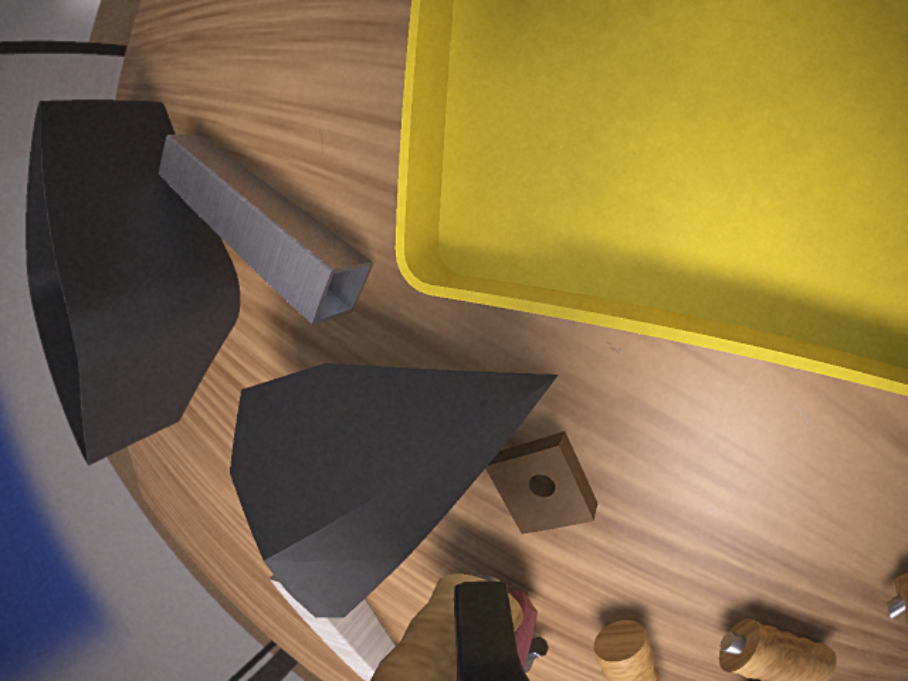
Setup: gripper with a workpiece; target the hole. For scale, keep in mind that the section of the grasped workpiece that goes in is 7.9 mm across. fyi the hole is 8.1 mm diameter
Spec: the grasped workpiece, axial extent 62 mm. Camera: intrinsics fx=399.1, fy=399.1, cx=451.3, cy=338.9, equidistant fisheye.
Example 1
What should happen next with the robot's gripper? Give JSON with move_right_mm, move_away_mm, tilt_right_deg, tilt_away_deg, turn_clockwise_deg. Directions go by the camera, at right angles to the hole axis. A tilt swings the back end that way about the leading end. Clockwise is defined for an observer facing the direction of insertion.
{"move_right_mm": 0.9, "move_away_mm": -9.1, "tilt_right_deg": 0, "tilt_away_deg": -1, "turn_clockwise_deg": 0}
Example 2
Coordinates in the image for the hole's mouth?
(541, 486)
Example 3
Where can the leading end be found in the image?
(489, 584)
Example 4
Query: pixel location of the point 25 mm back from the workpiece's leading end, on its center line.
(442, 665)
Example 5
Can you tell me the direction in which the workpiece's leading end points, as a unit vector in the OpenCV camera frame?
[0.44, -0.29, 0.85]
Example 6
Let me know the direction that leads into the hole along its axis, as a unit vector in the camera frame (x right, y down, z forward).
[0.44, -0.27, 0.86]
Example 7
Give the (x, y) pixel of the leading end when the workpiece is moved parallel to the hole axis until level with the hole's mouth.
(529, 506)
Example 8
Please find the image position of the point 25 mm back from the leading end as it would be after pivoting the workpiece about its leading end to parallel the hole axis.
(442, 665)
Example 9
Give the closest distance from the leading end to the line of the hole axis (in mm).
9 mm
